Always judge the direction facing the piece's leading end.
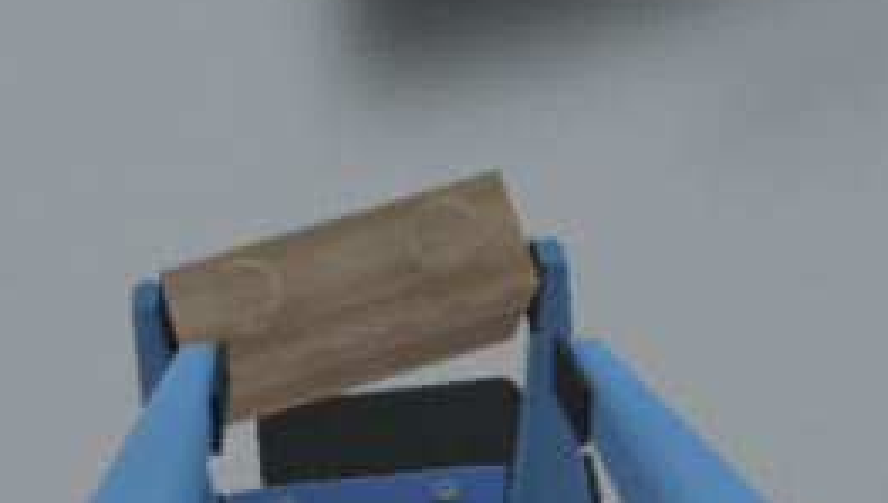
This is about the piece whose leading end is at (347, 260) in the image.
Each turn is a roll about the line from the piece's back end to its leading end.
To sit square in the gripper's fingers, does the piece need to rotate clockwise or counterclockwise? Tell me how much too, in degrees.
Clockwise, 11 deg
